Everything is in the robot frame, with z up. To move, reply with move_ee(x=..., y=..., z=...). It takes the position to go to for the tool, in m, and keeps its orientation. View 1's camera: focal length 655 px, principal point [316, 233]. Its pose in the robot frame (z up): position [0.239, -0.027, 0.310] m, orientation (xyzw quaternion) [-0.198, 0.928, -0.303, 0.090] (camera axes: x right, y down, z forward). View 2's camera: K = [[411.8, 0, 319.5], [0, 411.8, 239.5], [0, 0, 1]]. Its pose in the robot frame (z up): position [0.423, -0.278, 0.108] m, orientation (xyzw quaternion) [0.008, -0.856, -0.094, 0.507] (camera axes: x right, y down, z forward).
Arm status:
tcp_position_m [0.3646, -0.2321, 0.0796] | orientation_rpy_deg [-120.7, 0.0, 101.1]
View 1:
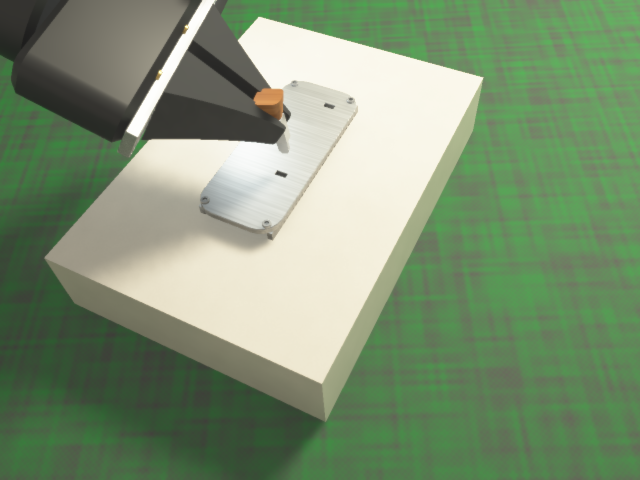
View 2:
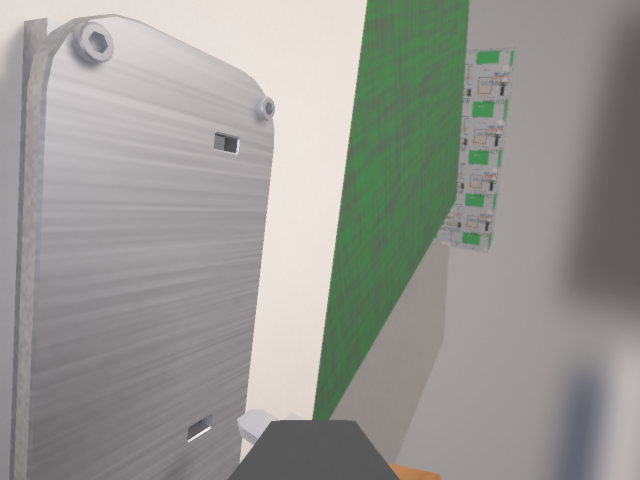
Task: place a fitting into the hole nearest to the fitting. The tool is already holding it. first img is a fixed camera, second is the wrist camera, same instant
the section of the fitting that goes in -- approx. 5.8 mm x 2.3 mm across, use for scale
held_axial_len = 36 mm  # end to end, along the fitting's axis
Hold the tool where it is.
move_ee(x=0.3646, y=-0.2321, z=0.0796)
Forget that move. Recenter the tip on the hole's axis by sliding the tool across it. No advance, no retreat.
move_ee(x=0.3651, y=-0.2258, z=0.0796)
